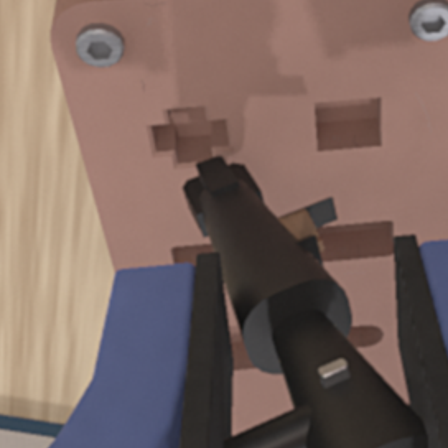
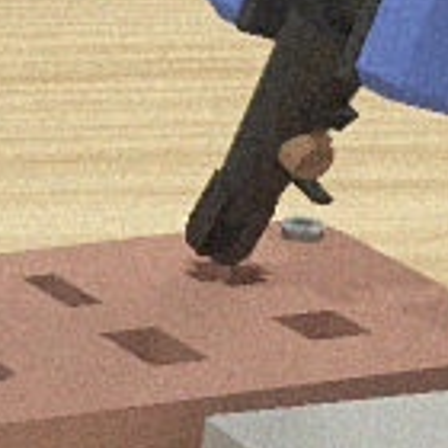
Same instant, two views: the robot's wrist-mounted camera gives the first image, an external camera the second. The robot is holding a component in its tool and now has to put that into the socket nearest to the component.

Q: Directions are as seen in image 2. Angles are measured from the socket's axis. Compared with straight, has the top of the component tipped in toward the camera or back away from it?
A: It has tipped 8 degrees in toward the camera.
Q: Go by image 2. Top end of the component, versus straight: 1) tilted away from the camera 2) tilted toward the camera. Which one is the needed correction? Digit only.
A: 1
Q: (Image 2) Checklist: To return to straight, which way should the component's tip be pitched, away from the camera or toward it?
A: The tip should be pitched 8° toward the camera.
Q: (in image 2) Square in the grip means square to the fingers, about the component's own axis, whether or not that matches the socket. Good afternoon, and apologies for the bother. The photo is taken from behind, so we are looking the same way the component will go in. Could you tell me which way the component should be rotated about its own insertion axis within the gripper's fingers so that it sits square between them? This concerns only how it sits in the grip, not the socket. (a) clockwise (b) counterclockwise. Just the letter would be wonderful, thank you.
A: a
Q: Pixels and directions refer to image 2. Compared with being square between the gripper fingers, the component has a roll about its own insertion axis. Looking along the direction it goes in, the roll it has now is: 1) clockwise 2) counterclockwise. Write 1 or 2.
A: 2
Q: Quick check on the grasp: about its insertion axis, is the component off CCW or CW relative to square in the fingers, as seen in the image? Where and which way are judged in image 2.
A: CCW
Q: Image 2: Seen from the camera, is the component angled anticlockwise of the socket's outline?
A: Yes
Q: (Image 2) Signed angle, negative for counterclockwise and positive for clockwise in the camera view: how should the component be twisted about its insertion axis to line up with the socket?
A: 6°
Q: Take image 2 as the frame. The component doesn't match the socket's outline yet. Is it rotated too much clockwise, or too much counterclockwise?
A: It's rotated too much counterclockwise.
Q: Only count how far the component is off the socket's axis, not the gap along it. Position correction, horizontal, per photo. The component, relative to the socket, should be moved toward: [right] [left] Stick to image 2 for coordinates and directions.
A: Right
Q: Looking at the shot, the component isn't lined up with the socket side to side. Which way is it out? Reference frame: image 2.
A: Left
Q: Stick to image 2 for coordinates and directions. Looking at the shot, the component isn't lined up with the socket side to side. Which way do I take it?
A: Right
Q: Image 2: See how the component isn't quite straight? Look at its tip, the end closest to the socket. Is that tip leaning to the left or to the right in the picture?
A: Left
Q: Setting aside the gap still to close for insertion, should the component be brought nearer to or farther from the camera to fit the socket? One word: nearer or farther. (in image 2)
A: farther
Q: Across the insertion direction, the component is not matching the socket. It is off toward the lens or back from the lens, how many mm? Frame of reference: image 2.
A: Toward the lens, 4.0 mm.
